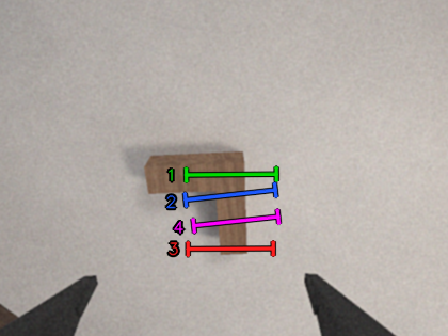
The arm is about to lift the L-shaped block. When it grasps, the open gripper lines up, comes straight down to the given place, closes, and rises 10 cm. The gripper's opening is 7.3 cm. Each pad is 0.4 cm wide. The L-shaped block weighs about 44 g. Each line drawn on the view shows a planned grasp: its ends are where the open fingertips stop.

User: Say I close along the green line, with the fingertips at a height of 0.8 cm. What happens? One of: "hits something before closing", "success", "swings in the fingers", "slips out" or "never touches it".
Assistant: hits something before closing
